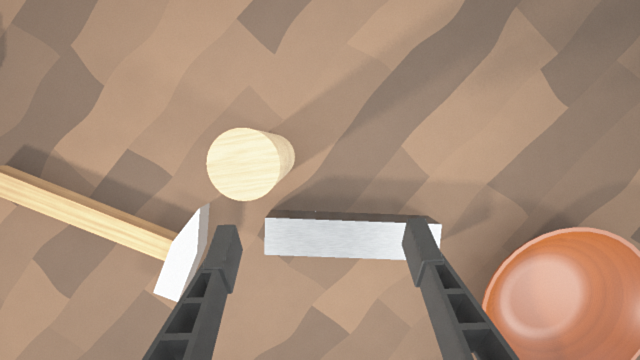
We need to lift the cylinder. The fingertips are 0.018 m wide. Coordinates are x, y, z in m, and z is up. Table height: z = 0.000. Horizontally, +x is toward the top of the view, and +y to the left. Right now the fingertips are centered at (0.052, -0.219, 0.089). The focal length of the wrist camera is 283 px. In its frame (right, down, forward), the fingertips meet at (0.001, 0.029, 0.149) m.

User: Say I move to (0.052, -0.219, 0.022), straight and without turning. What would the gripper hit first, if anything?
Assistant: The steel bar

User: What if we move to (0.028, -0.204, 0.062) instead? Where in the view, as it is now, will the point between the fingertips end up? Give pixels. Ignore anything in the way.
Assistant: (298, 257)

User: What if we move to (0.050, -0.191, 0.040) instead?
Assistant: (280, 215)

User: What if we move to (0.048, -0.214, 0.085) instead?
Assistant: (313, 239)

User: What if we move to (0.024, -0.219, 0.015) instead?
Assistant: (320, 239)
